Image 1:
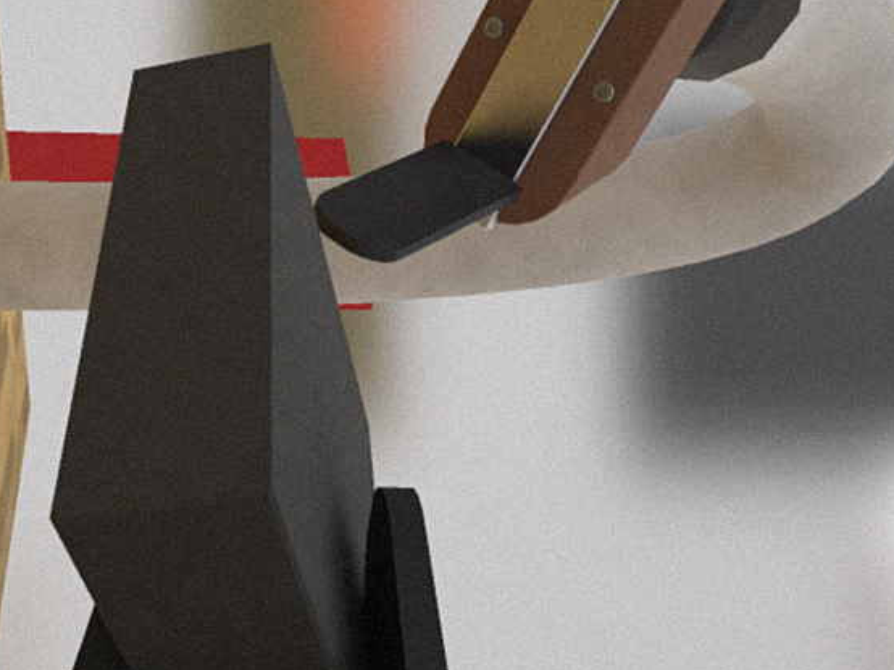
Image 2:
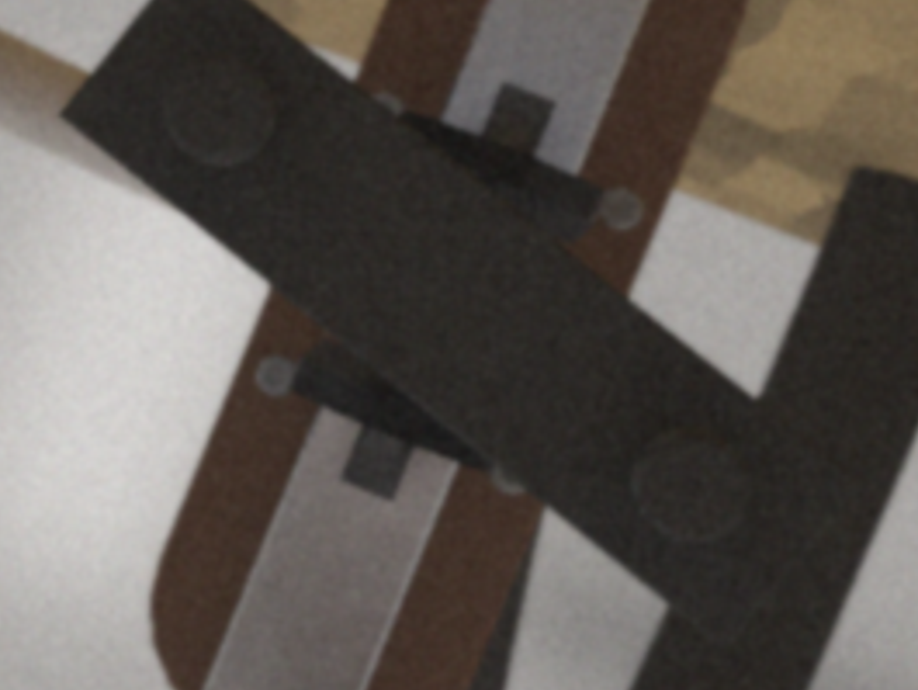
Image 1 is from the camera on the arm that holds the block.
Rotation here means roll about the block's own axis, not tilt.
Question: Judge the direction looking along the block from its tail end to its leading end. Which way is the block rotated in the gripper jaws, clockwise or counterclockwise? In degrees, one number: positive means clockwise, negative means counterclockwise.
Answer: -16.3
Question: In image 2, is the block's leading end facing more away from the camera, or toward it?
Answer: Toward
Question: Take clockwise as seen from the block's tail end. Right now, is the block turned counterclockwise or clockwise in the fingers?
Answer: Counterclockwise
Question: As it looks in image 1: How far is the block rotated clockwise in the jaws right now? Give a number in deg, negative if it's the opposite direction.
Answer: -16.3
